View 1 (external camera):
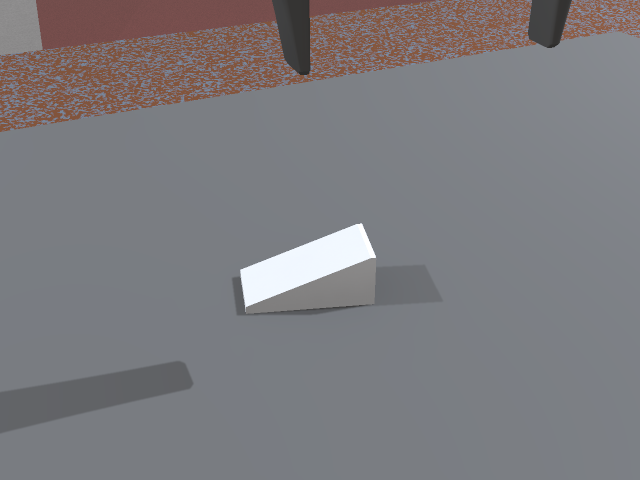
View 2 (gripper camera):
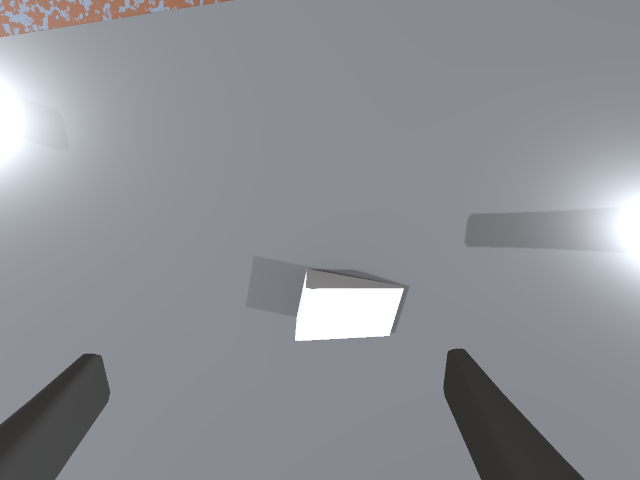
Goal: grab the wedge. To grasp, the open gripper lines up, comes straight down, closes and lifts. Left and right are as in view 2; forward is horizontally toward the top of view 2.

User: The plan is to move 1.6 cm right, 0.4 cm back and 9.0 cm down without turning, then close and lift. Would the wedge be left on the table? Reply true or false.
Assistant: true

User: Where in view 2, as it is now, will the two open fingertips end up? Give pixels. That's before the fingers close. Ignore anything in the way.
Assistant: [240, 249] and [420, 247]

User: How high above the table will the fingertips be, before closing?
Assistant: 1.2 cm

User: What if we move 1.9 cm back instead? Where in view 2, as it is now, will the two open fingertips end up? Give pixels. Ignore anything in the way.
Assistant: [120, 436] and [437, 431]

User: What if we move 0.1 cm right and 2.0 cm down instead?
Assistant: [145, 327] and [429, 323]

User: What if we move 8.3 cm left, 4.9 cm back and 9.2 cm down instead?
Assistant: [44, 332] and [209, 330]

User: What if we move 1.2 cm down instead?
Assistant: [127, 345] and [431, 341]
